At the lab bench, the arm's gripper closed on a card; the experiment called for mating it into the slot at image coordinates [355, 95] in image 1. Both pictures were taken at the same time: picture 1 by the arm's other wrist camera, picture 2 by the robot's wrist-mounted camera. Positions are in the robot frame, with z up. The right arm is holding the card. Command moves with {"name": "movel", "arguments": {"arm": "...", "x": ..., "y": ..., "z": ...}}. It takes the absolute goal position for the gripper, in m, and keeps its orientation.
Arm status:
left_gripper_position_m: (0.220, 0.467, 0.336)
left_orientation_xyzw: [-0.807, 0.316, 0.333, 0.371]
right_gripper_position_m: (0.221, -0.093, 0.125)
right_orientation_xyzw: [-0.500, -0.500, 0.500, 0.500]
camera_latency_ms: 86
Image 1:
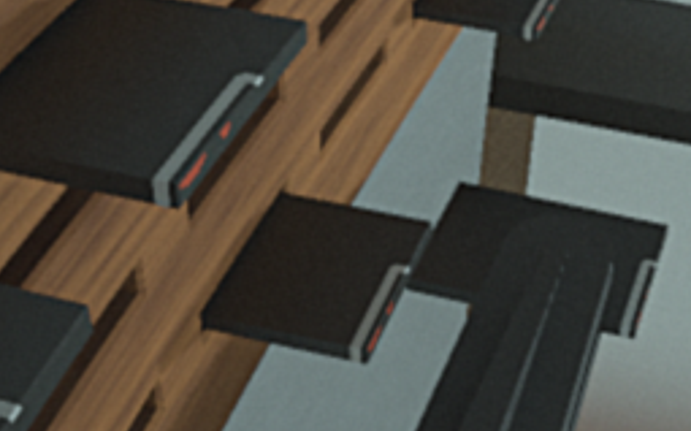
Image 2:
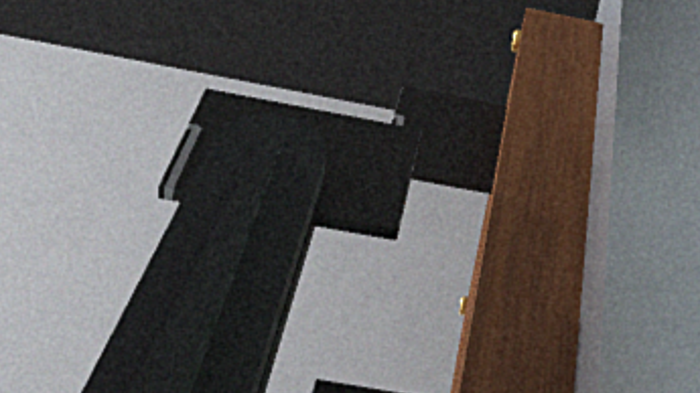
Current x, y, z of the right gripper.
(0.221, -0.093, 0.125)
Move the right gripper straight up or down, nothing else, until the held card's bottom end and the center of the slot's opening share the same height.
{"name": "movel", "arguments": {"arm": "right", "x": 0.221, "y": -0.093, "z": 0.113}}
